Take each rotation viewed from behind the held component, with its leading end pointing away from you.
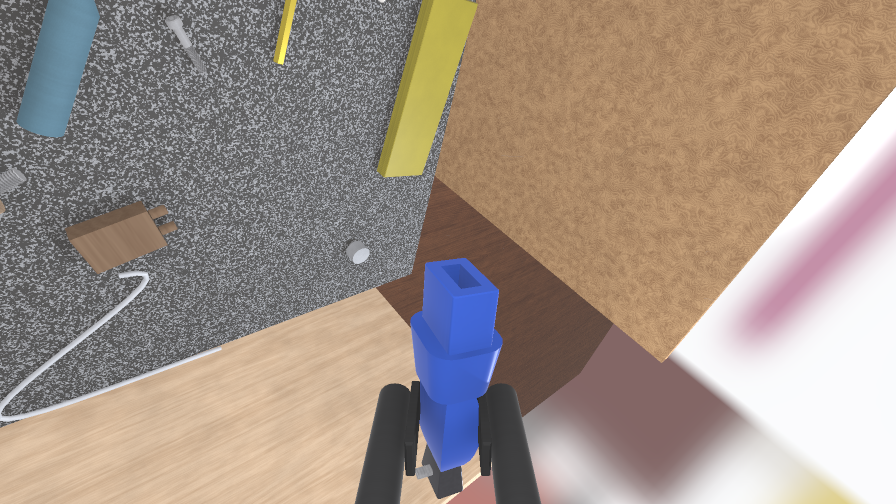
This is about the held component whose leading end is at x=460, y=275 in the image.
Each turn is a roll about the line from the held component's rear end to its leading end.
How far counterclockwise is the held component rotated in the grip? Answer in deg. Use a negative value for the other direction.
-24
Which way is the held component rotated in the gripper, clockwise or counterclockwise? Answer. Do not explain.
clockwise
